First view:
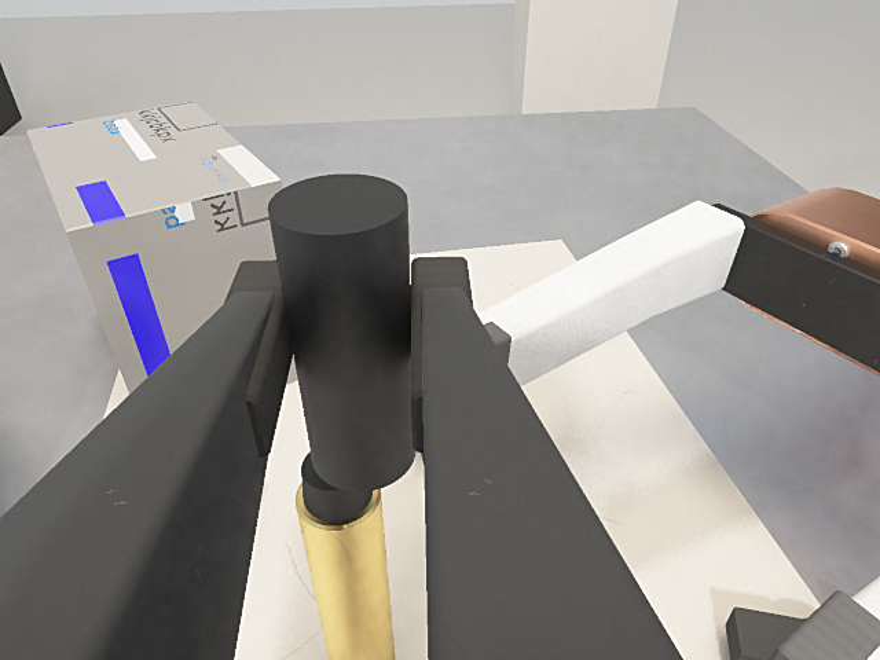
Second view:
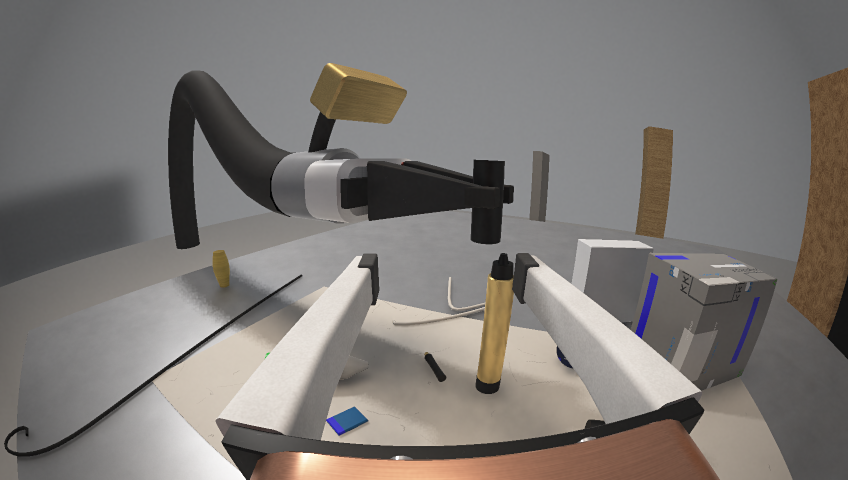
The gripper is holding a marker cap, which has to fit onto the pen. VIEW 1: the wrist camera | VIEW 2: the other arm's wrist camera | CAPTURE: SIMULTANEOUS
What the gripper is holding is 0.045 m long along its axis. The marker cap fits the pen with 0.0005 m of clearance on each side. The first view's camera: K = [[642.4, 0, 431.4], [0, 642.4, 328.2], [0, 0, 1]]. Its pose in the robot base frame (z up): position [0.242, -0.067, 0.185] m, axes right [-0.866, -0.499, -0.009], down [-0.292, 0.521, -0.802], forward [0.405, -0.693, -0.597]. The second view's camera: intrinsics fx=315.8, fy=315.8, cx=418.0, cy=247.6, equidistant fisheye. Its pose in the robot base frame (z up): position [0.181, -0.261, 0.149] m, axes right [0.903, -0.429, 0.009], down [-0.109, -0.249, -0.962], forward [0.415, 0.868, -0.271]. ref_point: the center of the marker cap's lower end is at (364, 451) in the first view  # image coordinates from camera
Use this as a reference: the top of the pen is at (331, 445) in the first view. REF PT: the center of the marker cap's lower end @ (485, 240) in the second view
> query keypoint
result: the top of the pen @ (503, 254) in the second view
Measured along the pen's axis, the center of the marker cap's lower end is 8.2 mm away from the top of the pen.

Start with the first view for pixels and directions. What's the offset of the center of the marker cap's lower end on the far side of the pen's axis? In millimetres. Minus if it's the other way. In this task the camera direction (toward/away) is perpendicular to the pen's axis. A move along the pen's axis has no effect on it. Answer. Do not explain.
-10
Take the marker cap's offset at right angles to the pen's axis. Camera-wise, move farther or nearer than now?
Farther
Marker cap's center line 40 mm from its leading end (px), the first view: (341, 234)
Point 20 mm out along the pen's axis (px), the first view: (318, 360)
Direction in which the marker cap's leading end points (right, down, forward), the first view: [0.01, 0.80, 0.60]
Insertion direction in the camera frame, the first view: [0.01, 0.80, 0.60]
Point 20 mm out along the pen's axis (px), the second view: (506, 219)
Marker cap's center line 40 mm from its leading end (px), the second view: (488, 168)
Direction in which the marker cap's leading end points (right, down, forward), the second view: [-0.01, 0.96, 0.27]
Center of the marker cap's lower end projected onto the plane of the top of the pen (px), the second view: (484, 254)
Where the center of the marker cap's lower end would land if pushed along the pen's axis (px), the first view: (367, 484)
